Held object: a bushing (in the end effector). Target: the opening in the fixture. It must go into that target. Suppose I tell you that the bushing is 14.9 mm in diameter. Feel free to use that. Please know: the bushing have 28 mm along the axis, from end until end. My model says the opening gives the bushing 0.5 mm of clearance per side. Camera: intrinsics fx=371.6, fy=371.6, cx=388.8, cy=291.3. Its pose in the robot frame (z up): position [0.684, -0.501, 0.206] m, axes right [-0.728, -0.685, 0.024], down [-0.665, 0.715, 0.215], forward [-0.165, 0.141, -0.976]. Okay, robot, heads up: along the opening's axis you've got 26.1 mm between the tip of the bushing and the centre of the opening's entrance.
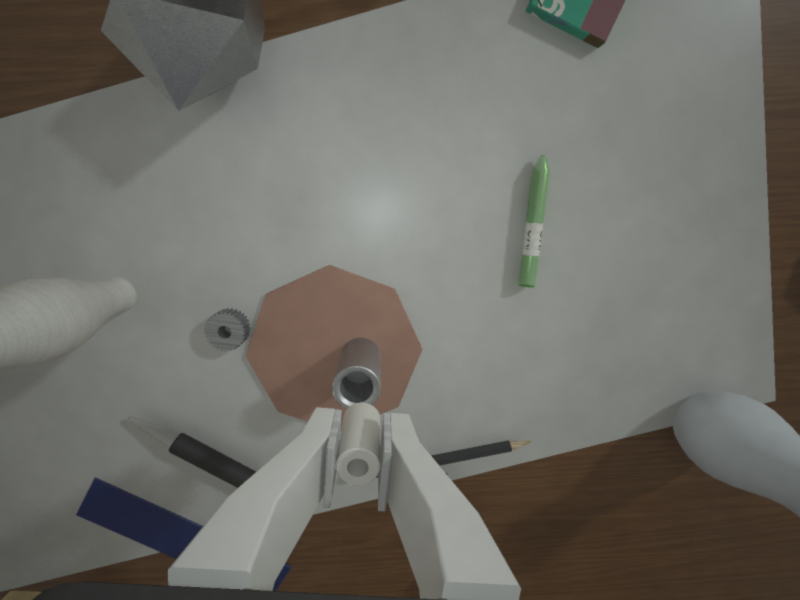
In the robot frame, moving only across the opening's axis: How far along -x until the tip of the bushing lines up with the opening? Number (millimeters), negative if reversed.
-2.7
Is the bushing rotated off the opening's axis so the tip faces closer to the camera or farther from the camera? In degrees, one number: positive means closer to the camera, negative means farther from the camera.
2.7
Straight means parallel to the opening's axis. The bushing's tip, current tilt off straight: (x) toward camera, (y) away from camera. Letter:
x
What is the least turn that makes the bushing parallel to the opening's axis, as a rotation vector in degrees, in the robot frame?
[2, 2, 0]
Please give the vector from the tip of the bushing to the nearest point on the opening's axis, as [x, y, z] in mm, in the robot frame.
[2.7, 2.7, 0.0]
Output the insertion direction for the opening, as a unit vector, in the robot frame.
[0.00, 0.00, -1.00]
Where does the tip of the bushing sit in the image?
(361, 419)
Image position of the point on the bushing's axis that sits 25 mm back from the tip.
(358, 462)
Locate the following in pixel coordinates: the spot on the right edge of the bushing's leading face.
(380, 420)
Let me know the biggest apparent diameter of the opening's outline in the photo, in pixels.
34 px
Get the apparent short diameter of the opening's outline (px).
31 px
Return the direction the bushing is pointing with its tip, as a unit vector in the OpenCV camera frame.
[-0.02, -0.26, 0.96]
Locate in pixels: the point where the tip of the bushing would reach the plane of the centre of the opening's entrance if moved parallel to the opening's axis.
(364, 388)
